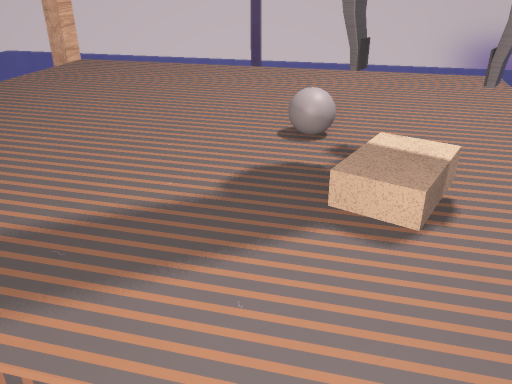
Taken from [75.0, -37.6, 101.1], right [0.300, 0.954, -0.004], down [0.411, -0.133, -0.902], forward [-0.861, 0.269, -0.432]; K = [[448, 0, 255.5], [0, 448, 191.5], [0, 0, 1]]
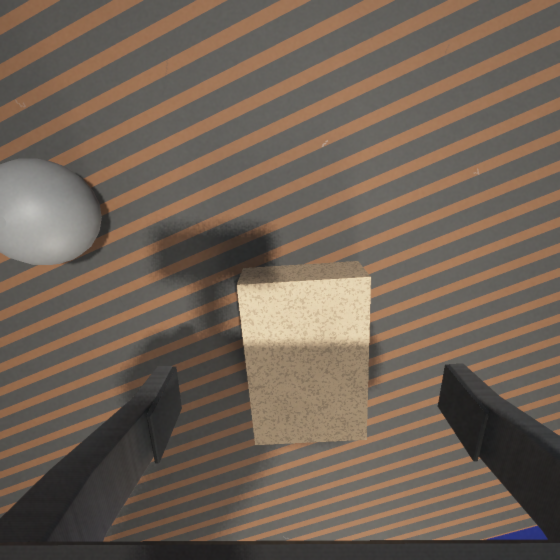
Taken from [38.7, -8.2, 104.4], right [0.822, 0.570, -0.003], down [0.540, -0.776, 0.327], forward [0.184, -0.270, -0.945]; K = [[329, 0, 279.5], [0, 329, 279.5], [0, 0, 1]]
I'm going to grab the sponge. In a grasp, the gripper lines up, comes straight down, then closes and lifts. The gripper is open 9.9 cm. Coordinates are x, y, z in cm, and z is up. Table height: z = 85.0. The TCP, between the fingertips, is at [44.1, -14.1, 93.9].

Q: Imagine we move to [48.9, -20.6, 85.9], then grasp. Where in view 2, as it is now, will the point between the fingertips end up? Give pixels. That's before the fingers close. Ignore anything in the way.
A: [299, 410]

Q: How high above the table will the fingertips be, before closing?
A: 0.9 cm

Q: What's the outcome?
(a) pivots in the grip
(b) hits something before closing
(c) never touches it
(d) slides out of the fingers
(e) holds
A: e
